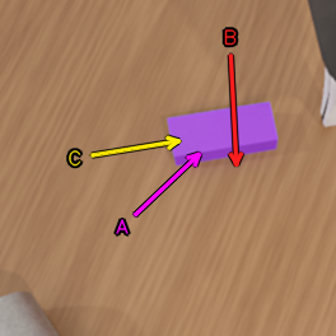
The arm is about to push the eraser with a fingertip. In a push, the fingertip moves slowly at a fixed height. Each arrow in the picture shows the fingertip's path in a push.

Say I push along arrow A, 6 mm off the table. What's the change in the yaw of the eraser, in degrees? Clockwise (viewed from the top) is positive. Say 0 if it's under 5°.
12
